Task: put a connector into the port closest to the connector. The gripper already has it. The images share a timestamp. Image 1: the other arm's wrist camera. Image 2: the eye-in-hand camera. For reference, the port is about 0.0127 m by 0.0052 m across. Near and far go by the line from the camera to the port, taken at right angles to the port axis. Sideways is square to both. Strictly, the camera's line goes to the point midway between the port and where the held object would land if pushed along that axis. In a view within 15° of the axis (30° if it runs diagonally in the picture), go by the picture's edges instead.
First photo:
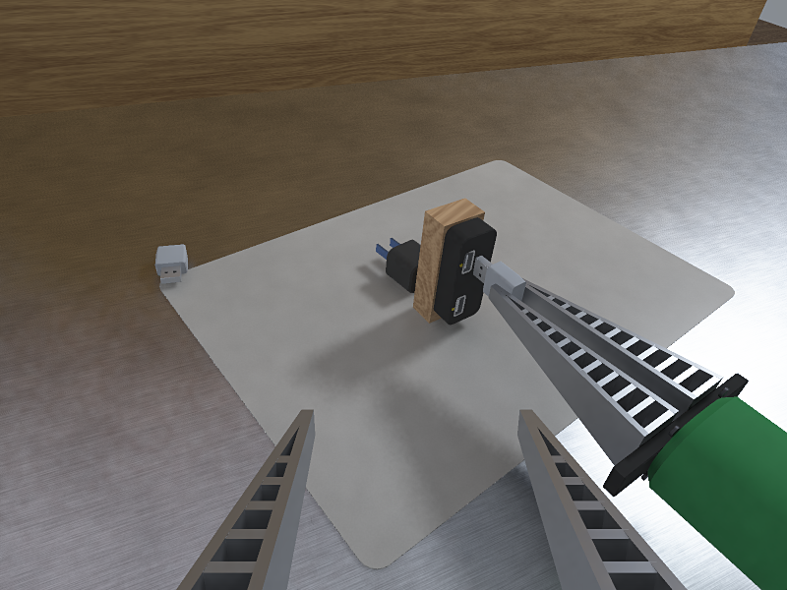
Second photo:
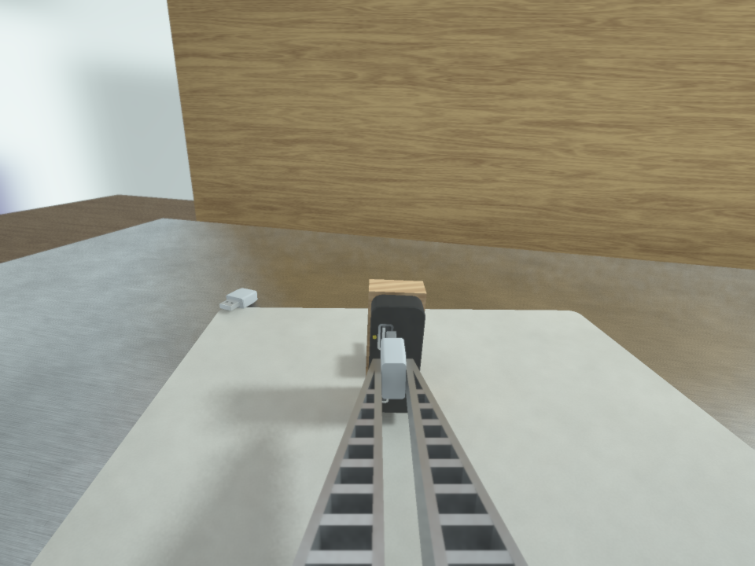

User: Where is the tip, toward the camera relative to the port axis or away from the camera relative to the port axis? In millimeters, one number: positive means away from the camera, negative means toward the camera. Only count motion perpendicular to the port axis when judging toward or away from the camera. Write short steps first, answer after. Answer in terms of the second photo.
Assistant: The second photo: tip at (391, 341), port at (385, 337)
The first photo: tip at (477, 264), port at (468, 262)
Let g be the gap along the axis, d the offset away from the second photo's camera, and s the offset to the right in the second photo
s ≈ 2.7 mm
In the second photo it looks 2.3 mm out along the axis: 0.5 g + 0.87 d - 0.01 s = 2.3
In the first photo it looks 4.6 mm out along the axis: 0.84 g + 0.42 d + 0.35 s = 4.6
Solving: g = 4.2 mm, d = 0.2 mm
So: 0.2
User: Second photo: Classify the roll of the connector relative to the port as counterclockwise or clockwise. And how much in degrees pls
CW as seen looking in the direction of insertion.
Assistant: 2° counterclockwise
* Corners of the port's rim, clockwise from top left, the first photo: (466, 254), (473, 251), (470, 269), (463, 272)
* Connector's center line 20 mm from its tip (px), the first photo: (501, 284)
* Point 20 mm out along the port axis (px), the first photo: (492, 281)
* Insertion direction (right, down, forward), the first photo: [-0.57, -0.57, 0.60]
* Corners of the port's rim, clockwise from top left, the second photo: (380, 325), (391, 326), (389, 348), (379, 348)
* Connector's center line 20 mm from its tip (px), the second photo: (392, 365)
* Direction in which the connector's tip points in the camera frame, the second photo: [0.00, -0.37, 0.93]
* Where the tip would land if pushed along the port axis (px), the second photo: (390, 337)
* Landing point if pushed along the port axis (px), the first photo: (472, 260)
